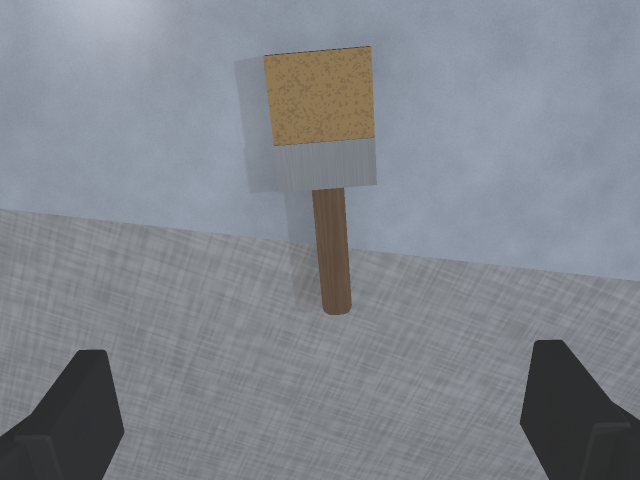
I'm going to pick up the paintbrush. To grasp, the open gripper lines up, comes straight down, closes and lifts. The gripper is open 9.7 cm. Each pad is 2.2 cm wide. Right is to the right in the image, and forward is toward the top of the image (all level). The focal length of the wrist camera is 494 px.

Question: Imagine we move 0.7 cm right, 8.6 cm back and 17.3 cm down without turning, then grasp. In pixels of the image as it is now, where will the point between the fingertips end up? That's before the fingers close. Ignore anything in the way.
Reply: (328, 315)

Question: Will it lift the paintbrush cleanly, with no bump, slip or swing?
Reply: Yes.

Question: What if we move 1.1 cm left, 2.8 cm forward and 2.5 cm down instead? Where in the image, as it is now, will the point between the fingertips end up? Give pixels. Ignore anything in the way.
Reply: (279, 237)

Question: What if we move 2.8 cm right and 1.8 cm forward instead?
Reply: (445, 323)

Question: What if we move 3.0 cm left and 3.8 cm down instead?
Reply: (221, 306)

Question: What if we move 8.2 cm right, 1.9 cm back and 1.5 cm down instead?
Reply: (613, 404)

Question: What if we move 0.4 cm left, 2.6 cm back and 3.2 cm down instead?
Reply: (306, 387)

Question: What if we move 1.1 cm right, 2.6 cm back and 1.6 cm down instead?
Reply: (360, 423)

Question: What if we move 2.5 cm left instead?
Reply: (215, 388)
